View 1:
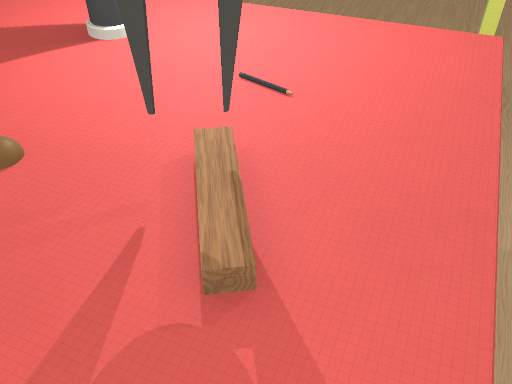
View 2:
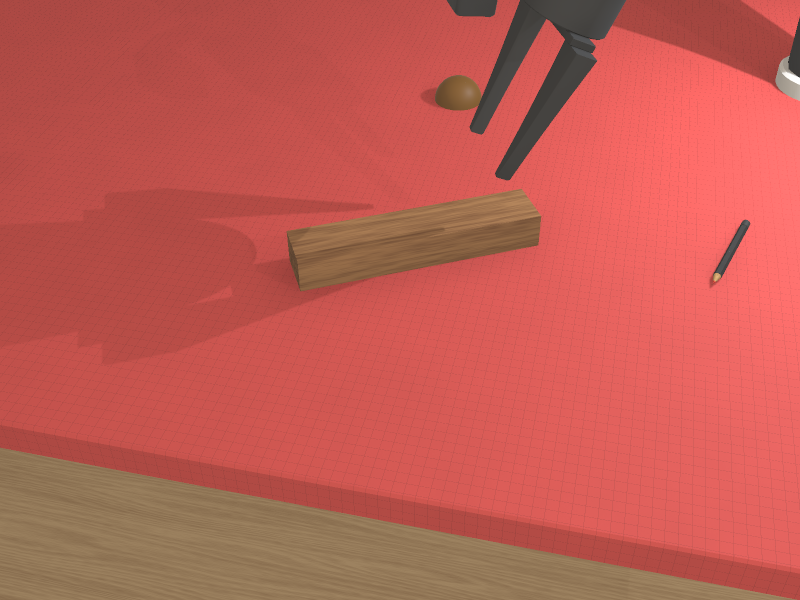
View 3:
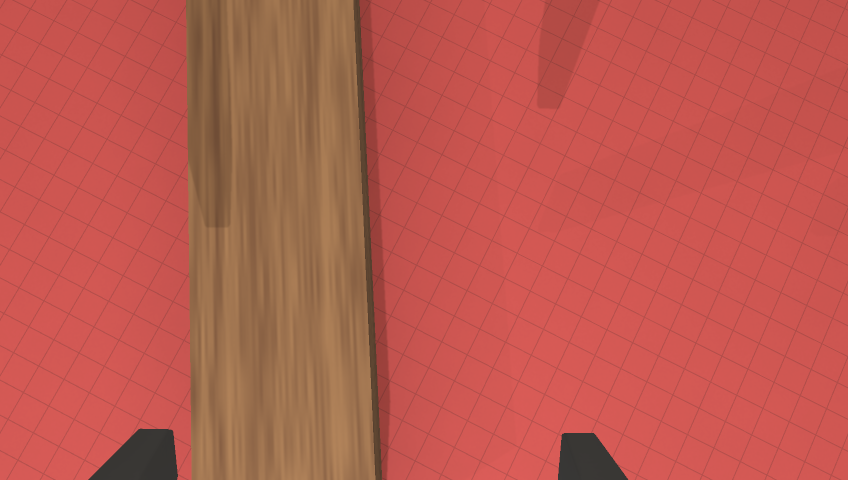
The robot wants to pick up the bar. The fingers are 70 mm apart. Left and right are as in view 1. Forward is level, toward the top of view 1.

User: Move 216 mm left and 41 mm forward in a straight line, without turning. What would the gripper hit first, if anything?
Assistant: Nothing
